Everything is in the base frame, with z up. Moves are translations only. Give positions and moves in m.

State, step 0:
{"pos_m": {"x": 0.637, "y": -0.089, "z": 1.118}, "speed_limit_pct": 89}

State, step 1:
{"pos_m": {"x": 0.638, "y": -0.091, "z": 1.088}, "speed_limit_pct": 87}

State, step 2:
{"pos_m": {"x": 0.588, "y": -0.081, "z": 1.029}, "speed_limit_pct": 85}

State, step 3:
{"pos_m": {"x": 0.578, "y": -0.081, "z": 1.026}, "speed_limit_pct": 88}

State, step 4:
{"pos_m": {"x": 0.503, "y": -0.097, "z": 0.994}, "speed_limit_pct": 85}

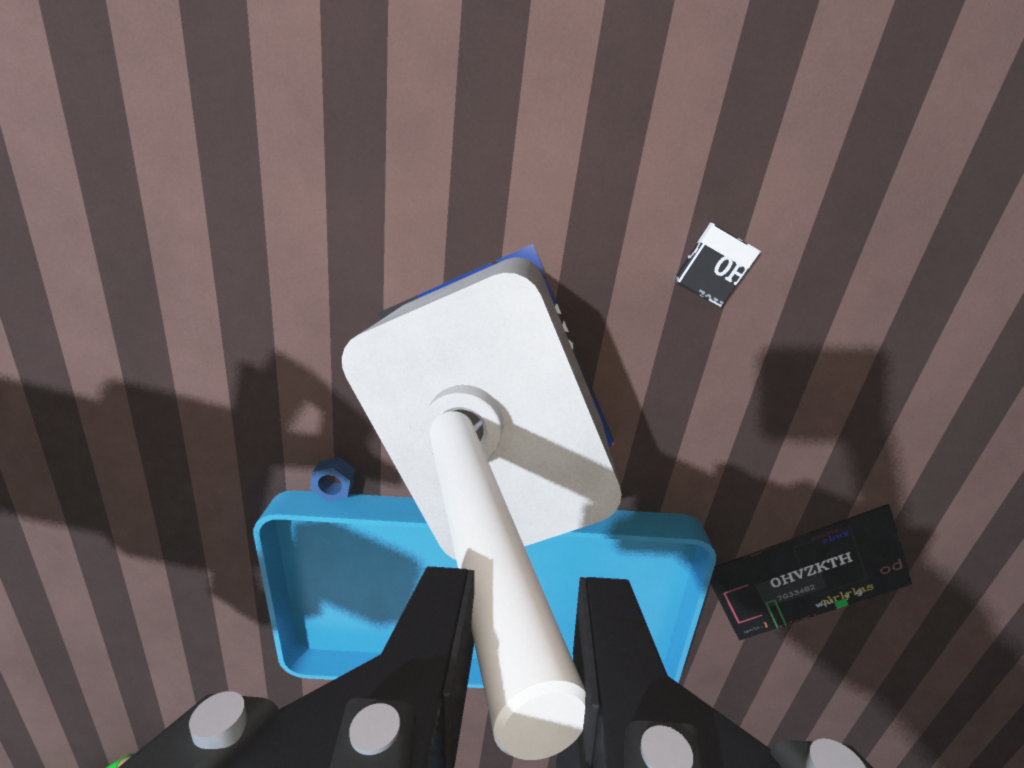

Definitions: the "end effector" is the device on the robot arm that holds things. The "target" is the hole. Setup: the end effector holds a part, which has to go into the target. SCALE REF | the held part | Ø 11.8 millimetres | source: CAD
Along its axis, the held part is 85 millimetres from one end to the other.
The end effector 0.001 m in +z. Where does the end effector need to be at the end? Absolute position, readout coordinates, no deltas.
{"x": 0.503, "y": -0.097, "z": 0.995}
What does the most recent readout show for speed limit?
85%
